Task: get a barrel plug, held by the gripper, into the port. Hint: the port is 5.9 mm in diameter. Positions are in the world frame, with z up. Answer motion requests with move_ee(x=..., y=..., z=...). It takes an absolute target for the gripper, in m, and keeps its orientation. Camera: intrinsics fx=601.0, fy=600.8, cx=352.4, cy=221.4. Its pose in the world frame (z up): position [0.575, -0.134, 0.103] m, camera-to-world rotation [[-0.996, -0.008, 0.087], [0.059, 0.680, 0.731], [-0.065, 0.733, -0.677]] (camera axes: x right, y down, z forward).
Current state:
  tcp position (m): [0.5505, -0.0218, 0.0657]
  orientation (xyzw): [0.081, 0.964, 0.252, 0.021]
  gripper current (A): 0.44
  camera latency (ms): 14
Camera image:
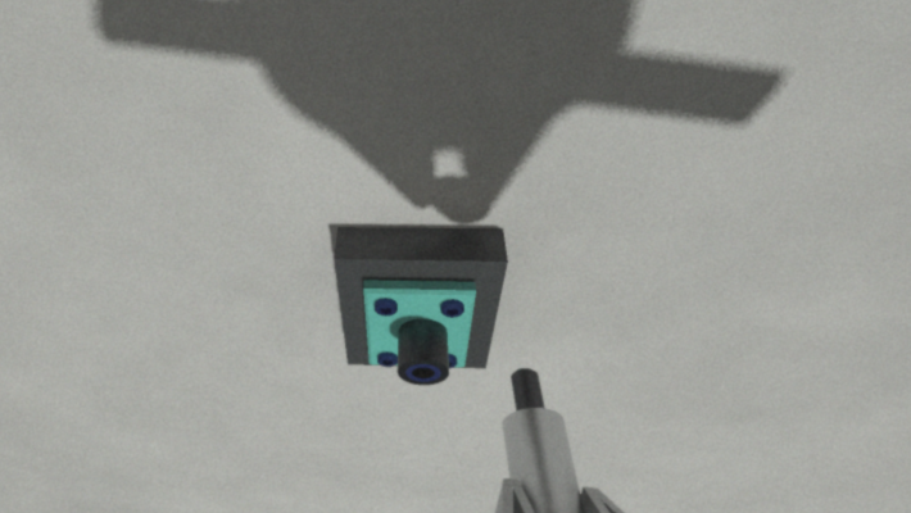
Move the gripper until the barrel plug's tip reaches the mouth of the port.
move_ee(x=0.5701, y=0.0036, z=0.0524)
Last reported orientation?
[0.081, 0.964, 0.252, 0.021]
